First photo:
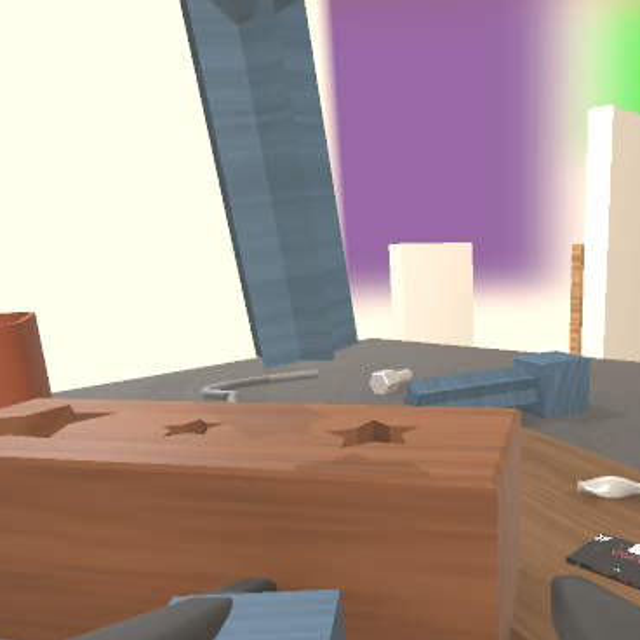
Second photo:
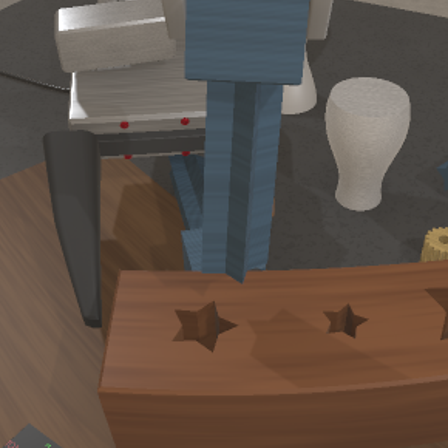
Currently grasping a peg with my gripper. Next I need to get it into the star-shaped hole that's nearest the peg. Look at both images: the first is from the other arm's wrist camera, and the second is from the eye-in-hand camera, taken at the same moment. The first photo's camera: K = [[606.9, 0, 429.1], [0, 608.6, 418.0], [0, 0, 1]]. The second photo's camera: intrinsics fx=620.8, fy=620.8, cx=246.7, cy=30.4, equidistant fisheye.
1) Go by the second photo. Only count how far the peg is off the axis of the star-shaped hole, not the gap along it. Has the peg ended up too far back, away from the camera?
Yes

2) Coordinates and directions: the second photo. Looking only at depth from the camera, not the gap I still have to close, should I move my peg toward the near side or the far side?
Toward the near side.

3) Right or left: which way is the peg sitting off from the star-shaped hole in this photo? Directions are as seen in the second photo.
right

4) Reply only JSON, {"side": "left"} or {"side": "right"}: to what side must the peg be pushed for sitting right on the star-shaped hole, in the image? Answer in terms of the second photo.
{"side": "left"}

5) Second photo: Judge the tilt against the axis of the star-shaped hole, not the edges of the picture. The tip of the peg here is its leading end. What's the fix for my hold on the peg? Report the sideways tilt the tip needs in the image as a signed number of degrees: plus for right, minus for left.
4°

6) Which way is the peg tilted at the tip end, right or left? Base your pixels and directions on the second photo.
Left

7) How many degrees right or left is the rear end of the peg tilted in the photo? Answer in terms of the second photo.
4° right.

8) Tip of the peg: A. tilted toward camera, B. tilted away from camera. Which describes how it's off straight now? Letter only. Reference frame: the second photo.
A

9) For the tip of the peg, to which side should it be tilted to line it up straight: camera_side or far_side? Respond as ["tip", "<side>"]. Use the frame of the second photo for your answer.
["tip", "far_side"]
